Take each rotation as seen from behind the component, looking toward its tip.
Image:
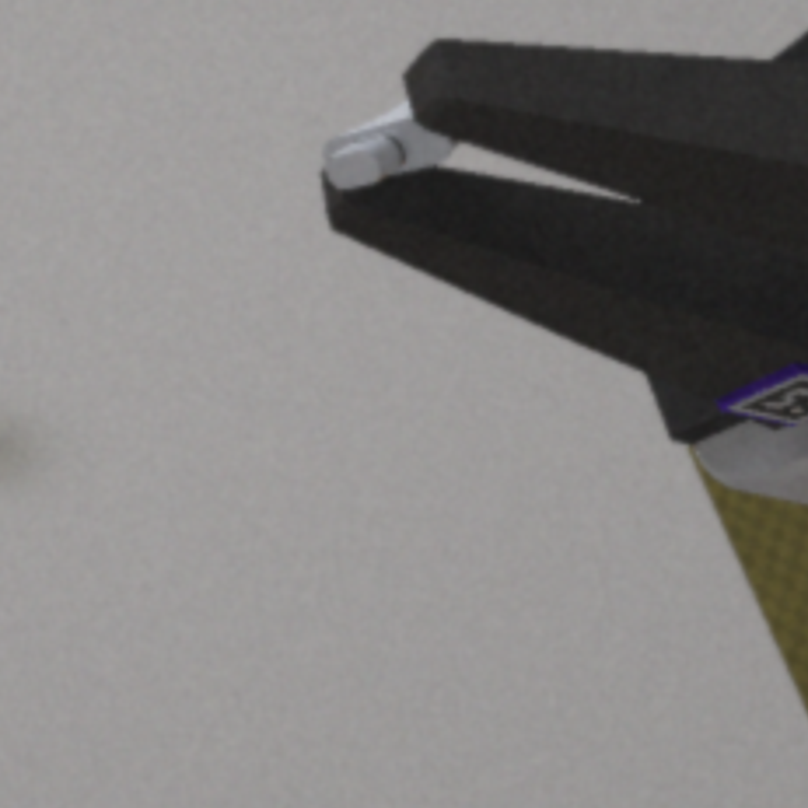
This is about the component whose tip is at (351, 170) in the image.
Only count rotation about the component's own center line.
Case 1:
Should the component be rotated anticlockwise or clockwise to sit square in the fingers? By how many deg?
28° clockwise
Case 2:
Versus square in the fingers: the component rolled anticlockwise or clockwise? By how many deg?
28° anticlockwise
